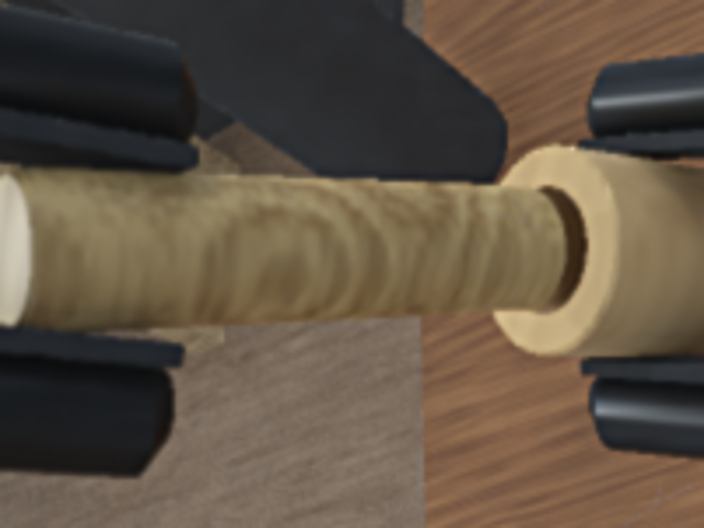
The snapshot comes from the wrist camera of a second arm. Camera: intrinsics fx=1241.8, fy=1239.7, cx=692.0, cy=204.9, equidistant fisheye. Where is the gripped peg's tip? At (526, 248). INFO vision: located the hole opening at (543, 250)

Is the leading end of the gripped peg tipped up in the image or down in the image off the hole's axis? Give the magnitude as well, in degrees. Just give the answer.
4° up
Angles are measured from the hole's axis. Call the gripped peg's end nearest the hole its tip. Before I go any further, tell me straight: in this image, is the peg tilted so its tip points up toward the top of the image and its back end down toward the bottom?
Yes
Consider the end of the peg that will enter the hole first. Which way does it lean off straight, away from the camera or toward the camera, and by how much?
Away from the camera, 3°
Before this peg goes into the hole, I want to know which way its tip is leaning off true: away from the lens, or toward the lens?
Away from the lens
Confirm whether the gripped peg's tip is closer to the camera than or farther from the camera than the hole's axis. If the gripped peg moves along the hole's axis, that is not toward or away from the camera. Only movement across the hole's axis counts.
Closer
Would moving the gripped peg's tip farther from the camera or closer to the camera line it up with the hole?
Farther
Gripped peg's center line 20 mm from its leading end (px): (336, 250)
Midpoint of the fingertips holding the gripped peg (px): (165, 261)
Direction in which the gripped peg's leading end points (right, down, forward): [0.64, 0.02, 0.77]
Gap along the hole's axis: 3.8 mm
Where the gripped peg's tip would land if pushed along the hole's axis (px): (559, 251)
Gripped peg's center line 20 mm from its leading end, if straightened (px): (329, 231)
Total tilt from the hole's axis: 5°
